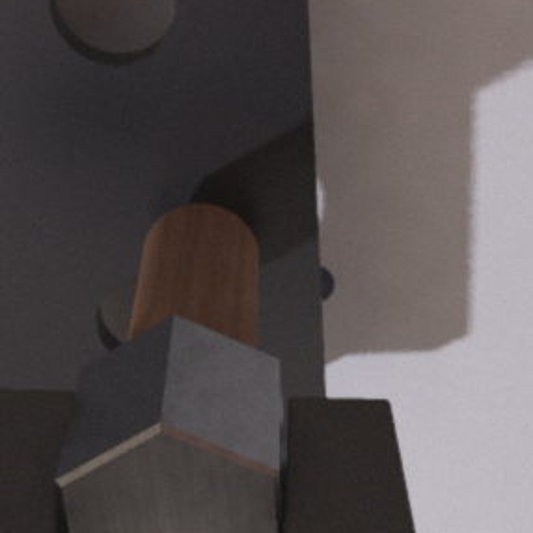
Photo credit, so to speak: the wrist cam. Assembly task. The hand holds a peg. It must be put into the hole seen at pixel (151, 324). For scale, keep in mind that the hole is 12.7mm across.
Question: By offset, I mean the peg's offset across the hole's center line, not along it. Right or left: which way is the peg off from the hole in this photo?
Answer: It's off to the right.
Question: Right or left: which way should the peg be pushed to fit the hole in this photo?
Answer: It should be pushed to the left.
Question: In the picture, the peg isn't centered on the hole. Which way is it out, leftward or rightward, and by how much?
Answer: Rightward, 4 mm
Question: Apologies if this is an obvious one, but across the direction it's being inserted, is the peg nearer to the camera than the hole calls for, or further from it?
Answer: nearer
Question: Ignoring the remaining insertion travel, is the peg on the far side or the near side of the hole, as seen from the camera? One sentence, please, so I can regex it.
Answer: It is on the near side.
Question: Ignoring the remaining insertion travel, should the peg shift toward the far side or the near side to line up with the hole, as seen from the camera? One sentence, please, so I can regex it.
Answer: It should shift toward the far side.
